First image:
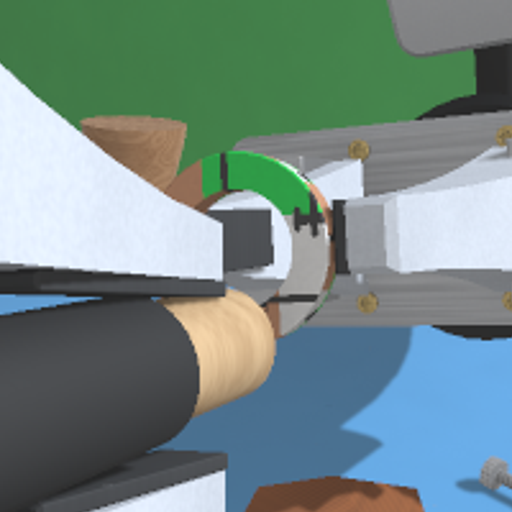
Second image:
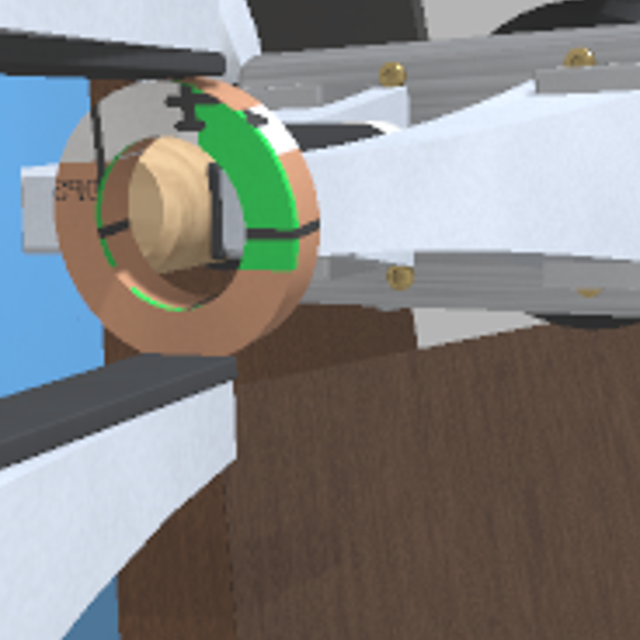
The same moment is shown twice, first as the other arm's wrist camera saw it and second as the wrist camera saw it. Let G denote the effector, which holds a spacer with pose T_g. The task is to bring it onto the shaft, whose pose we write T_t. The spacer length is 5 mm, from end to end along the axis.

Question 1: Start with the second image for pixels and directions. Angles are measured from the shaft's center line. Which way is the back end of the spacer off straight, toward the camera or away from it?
Away from the camera, by 4°.
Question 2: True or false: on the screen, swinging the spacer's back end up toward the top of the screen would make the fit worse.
False
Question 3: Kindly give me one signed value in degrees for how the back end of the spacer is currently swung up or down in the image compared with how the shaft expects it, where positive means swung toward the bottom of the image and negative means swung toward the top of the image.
+7°
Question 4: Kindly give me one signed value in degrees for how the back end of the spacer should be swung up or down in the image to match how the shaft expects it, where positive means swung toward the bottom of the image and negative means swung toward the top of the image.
-7°
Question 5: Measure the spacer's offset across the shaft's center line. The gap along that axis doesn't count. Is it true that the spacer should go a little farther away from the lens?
Yes
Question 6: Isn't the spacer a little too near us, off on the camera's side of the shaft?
Yes
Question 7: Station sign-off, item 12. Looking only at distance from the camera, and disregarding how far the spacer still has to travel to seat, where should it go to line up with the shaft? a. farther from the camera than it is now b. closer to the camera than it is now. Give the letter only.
a
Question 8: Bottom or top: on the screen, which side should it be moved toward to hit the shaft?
top
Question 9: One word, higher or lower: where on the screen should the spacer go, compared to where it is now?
higher
